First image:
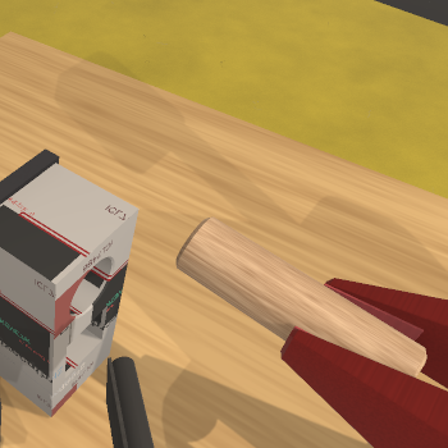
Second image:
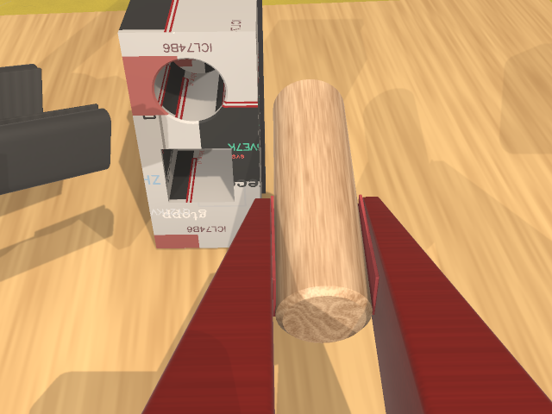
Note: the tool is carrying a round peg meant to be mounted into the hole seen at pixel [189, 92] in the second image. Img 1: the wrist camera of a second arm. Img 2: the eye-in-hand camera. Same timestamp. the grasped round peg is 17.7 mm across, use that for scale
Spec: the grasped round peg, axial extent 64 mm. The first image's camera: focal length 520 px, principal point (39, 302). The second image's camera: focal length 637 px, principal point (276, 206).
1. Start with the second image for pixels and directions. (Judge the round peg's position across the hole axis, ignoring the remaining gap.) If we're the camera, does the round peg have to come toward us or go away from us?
away from us

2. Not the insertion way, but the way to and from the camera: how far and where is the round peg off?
5 mm too close to the camera

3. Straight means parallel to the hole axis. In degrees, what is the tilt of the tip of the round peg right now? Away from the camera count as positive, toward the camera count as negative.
-5°

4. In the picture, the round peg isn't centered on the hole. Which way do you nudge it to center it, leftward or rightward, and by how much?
Leftward, 31 mm

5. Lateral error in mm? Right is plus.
31 mm
